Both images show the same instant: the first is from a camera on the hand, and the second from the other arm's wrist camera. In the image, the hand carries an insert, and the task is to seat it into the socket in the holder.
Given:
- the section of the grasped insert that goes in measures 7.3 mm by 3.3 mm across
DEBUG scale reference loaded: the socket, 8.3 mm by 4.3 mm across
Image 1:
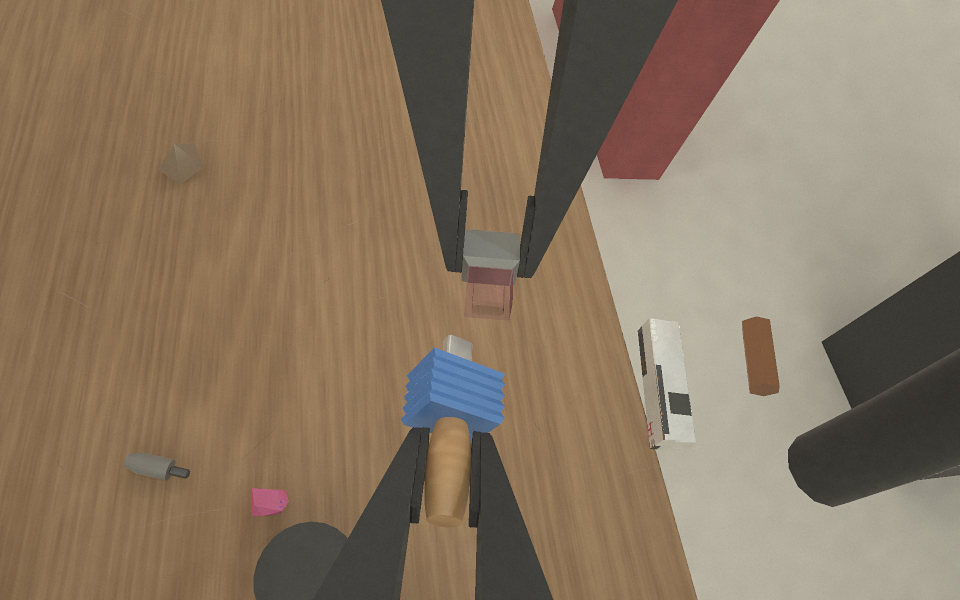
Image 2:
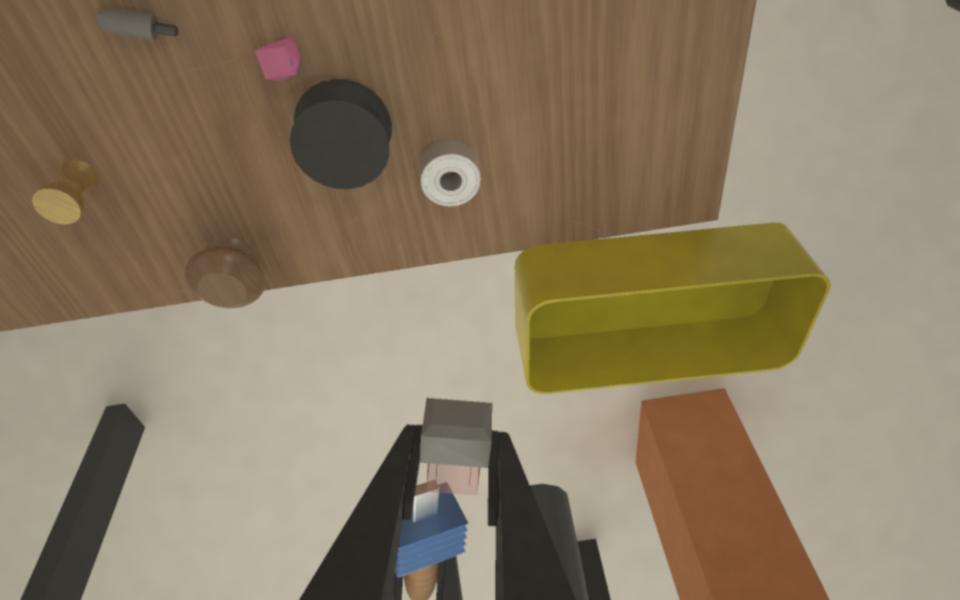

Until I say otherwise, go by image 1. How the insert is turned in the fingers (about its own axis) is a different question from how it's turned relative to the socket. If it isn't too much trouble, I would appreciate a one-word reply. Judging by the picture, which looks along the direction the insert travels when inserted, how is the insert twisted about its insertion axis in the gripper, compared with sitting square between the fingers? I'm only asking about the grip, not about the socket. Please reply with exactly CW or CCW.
CW
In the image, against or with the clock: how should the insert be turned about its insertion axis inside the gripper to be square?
against the clock
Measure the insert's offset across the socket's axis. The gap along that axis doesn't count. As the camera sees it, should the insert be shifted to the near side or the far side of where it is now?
the near side
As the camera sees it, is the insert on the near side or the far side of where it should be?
the far side
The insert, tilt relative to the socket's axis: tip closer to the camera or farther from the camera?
Farther
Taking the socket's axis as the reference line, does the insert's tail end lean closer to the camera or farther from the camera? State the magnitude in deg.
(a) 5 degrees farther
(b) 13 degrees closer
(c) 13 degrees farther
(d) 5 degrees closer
d
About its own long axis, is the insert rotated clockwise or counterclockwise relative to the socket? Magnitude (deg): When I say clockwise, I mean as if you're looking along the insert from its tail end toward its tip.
27 degrees clockwise
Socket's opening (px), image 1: [487, 310]
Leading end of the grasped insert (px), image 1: [458, 341]
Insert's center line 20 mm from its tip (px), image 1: [452, 410]
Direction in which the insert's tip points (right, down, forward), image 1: [0.04, -0.77, 0.64]
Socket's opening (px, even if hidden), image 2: [452, 479]
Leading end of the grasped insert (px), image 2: [424, 487]
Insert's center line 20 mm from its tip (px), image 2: [422, 536]
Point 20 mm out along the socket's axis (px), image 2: [449, 524]
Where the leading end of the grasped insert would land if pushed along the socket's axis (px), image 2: [425, 467]
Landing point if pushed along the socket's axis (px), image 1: [460, 314]
